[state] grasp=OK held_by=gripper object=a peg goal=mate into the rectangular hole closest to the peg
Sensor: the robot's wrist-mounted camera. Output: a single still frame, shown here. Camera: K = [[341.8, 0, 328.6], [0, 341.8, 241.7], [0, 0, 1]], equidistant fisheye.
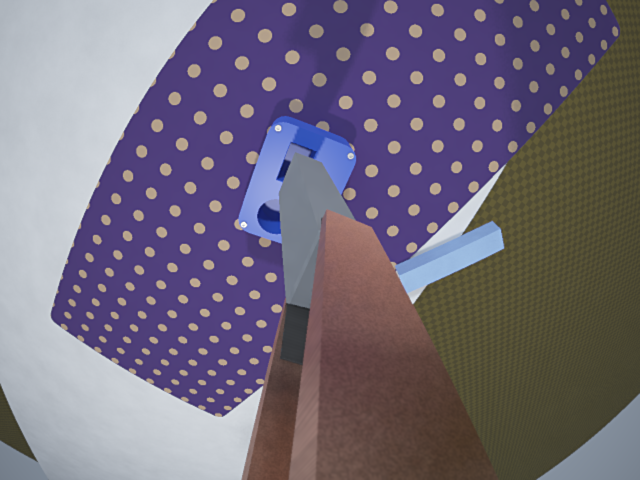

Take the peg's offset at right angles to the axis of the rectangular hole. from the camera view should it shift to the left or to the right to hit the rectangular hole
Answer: to the left

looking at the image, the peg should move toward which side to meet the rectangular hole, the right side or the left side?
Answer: the left side

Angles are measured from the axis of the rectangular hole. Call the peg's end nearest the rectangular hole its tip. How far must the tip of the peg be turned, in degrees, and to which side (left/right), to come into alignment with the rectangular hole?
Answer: 5 degrees, right

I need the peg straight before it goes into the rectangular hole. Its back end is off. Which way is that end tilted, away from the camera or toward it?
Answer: Toward the camera.

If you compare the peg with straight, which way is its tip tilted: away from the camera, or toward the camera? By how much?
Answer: Away from the camera, 2 degrees
